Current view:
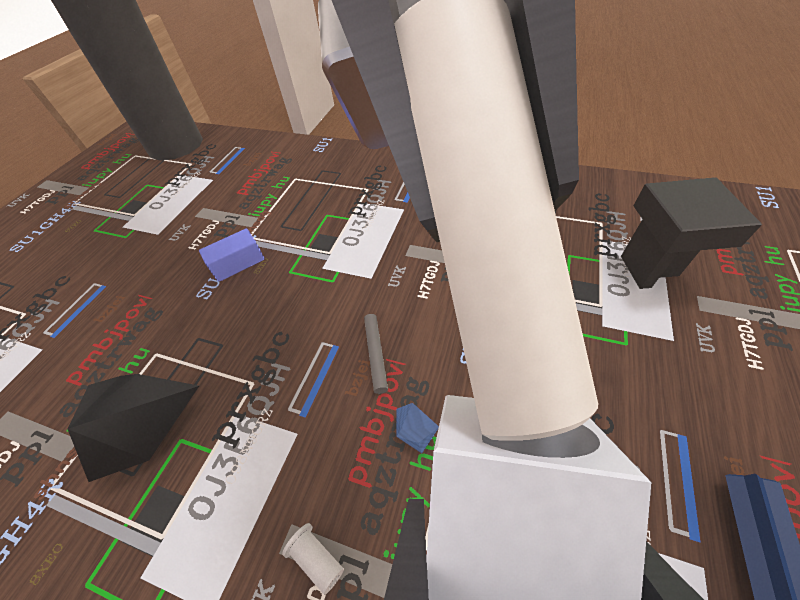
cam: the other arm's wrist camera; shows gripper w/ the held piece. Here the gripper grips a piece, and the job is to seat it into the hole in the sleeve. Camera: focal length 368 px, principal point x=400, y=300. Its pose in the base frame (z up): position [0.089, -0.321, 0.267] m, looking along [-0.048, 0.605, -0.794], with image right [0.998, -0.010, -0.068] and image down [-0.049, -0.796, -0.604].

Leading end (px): x=524, y=415
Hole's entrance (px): x=522, y=425
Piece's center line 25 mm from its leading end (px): x=486, y=239
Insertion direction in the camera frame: [-0.06, 1.00, 0.04]
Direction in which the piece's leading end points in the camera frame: [0.21, 0.98, -0.03]
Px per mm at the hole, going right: 7.4
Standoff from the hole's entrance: 2.2 mm
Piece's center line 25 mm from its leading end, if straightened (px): x=538, y=233
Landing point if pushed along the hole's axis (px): x=523, y=431
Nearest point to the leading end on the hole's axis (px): x=523, y=410

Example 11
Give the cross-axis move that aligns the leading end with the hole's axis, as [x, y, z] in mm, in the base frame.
[0.4, 1.3, -1.7]

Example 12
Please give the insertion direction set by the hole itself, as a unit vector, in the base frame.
[-0.11, -0.77, -0.63]

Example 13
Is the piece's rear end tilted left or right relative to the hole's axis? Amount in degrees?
16° left

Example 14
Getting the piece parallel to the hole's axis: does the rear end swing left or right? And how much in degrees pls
16° right

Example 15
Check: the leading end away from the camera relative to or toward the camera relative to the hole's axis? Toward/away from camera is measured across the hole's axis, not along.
Toward

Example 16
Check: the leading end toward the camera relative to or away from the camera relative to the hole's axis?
Toward

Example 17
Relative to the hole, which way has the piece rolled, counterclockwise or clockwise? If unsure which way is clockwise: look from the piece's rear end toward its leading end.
Clockwise

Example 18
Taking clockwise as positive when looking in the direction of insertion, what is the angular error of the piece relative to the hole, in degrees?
5°
